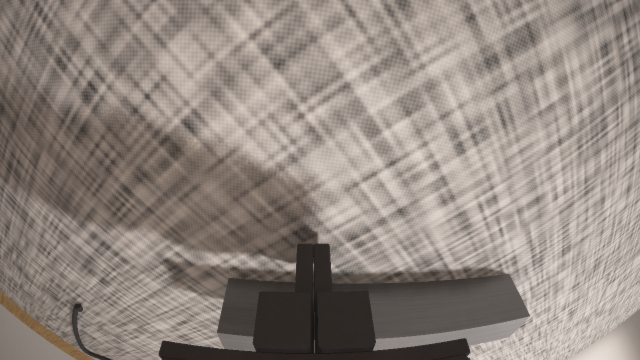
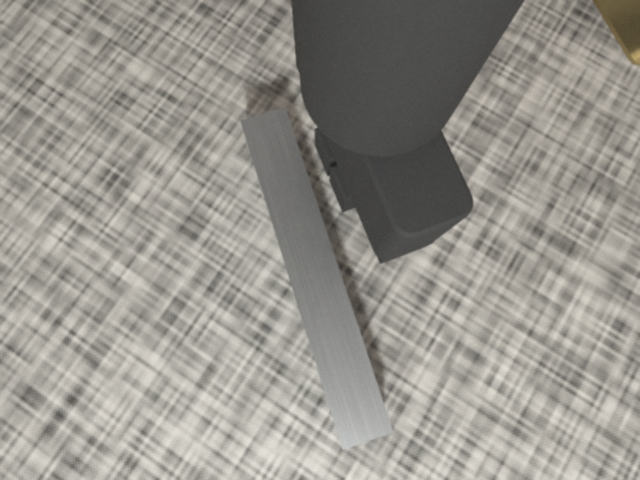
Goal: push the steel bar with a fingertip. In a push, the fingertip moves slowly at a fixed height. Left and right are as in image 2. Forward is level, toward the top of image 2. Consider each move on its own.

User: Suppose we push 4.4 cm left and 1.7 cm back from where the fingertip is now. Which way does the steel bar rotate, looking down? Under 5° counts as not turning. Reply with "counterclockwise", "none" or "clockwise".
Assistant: counterclockwise

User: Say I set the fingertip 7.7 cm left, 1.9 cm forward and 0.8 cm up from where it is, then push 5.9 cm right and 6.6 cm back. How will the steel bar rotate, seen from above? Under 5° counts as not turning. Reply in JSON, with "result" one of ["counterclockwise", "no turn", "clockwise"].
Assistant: {"result": "clockwise"}

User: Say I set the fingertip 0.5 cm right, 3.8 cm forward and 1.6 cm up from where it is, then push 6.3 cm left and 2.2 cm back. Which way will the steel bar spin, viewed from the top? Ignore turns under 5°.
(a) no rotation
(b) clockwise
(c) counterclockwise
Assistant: c

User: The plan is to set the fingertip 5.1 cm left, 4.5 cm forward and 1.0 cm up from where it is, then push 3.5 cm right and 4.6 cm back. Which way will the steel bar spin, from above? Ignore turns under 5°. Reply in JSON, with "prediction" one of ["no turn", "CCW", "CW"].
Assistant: {"prediction": "CW"}

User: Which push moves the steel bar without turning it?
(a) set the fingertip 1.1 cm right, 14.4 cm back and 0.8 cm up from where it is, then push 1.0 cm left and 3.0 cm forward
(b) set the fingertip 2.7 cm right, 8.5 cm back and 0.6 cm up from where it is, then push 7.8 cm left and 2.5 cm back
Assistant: (a)

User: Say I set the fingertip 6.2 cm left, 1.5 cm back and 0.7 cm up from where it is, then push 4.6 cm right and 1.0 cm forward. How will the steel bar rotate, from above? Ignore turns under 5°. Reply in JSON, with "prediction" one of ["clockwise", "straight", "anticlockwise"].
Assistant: {"prediction": "clockwise"}
